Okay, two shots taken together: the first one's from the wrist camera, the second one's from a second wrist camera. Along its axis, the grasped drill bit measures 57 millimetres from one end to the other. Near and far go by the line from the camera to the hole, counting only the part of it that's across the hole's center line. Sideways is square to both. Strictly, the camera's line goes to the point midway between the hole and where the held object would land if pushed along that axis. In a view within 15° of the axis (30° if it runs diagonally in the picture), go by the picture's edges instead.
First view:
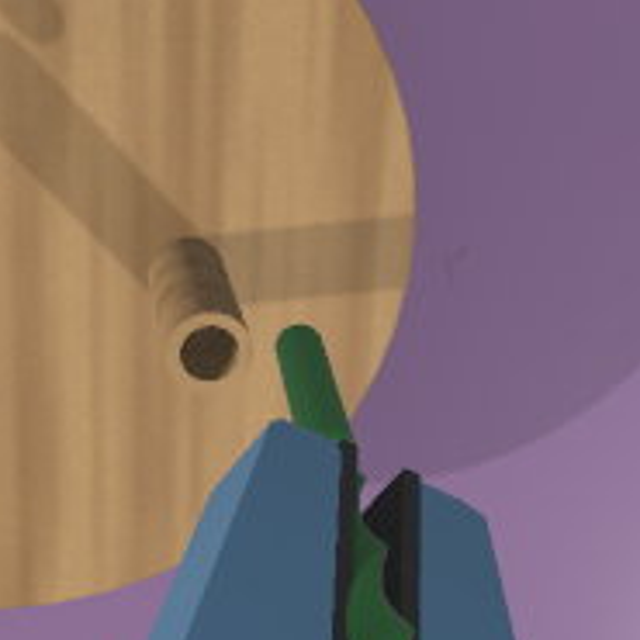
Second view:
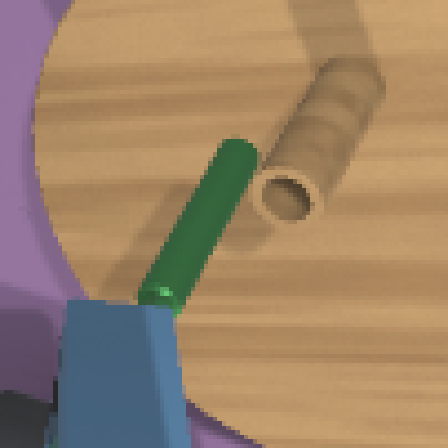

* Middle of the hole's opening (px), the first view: (209, 353)
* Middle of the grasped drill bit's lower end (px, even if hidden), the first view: (298, 344)
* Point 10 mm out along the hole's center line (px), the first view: (221, 392)
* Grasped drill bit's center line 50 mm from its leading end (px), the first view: (372, 603)
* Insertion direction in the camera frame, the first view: [-0.22, -0.36, 0.91]
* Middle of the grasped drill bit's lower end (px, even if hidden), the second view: (240, 153)
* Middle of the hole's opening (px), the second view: (286, 199)
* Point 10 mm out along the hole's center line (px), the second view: (256, 251)
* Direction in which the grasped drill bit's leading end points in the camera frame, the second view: [0.38, -0.61, 0.69]
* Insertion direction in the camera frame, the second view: [0.41, -0.57, 0.71]
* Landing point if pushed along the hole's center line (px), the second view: (250, 137)
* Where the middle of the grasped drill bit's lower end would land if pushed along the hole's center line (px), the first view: (293, 333)

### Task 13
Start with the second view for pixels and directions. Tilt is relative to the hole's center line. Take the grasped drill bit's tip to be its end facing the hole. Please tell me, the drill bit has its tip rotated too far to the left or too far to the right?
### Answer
Too far to the left.

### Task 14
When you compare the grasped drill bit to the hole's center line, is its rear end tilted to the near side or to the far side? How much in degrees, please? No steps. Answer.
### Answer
Far side, 1.4°

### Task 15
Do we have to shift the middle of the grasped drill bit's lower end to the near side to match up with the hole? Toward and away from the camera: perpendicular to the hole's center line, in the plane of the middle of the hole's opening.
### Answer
No

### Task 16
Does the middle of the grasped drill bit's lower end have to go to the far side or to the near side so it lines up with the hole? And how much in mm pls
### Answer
Far side, 5 mm
